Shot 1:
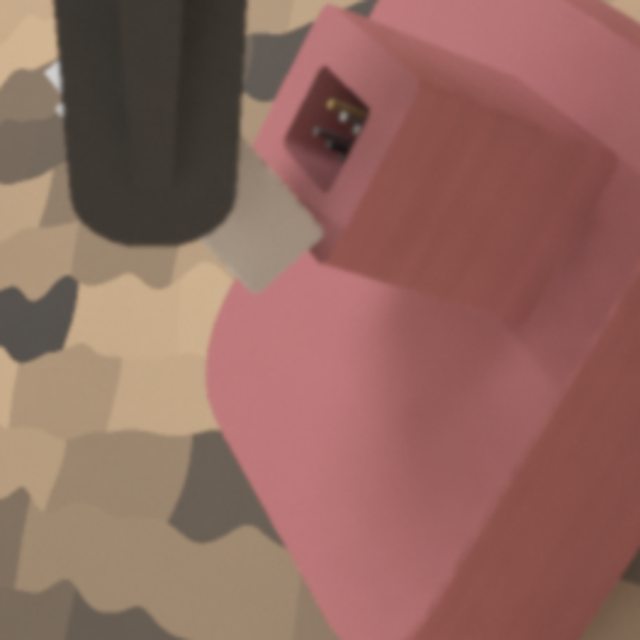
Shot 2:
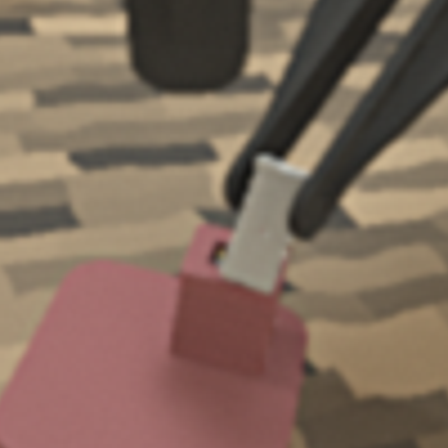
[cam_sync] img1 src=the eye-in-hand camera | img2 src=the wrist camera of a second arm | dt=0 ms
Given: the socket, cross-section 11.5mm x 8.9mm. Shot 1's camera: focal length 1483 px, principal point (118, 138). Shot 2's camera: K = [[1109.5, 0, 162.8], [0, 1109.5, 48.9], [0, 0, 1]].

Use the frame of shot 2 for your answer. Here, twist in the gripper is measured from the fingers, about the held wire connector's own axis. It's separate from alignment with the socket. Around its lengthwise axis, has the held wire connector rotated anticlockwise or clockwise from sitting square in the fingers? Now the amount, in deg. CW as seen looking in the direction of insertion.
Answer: anticlockwise, 27 degrees
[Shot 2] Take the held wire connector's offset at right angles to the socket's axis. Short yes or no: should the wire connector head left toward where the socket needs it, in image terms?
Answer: Yes
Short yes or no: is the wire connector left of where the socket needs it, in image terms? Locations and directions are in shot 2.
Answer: No
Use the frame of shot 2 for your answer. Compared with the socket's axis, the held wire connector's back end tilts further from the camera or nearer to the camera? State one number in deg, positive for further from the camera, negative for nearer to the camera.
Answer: 26
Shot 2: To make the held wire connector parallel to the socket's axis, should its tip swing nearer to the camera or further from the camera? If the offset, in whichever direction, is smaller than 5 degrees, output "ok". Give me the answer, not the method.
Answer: further
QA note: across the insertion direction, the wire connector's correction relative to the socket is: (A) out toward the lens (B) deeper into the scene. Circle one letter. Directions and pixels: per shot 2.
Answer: B
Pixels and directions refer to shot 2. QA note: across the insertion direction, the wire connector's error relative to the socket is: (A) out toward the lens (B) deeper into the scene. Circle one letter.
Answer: A
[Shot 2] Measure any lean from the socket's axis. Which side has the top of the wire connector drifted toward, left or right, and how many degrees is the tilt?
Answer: Right, 10°
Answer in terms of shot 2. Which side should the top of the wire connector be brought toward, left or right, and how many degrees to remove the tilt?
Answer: Left, 10°
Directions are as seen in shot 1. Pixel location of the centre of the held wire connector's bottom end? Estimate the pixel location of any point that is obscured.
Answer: (264, 234)
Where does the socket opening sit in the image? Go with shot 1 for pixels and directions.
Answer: (324, 127)
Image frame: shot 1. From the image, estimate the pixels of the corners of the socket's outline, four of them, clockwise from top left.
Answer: (322, 62), (372, 110), (326, 197), (280, 143)
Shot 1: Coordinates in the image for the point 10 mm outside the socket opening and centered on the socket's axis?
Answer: (232, 95)
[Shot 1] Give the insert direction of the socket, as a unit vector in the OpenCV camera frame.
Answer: [0.87, 0.28, 0.40]
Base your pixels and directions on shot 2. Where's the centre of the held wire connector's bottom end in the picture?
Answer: (245, 280)
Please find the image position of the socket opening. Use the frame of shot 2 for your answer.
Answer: (237, 257)
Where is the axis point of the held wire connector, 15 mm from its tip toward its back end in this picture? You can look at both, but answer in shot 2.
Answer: (271, 212)
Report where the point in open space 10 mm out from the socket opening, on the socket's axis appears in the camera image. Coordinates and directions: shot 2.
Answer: (244, 219)
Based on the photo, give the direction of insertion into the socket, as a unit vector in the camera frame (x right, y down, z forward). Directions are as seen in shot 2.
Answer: [-0.12, 0.89, 0.45]
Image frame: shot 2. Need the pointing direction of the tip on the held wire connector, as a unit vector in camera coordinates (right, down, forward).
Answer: [-0.34, 0.94, 0.03]
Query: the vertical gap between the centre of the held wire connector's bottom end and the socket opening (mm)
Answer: 2.6 mm
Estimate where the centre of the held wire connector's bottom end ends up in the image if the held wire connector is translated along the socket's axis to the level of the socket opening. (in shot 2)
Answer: (243, 290)
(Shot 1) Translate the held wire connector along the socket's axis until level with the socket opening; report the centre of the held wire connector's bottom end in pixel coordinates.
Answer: (287, 241)
